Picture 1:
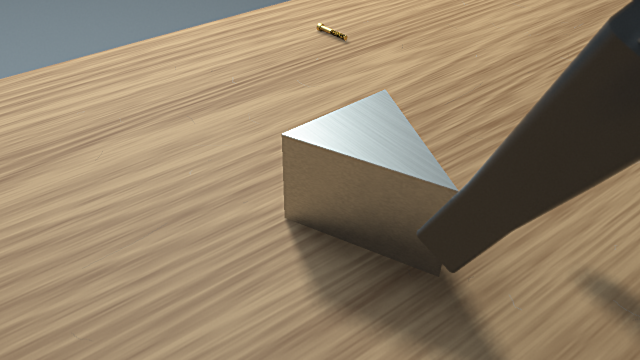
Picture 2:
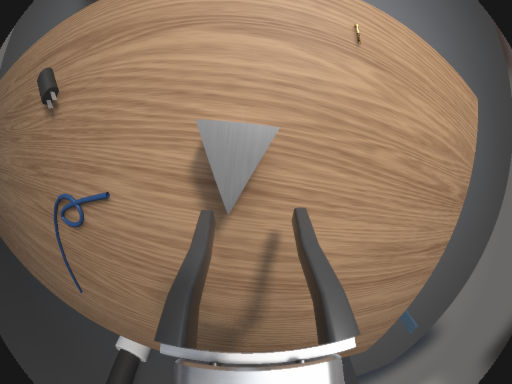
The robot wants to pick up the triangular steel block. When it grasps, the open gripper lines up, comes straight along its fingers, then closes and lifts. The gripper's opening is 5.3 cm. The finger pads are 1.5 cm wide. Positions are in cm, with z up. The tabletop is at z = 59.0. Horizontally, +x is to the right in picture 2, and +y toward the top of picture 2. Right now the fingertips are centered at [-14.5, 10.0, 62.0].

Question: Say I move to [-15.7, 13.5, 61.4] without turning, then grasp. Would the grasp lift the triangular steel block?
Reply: Yes.
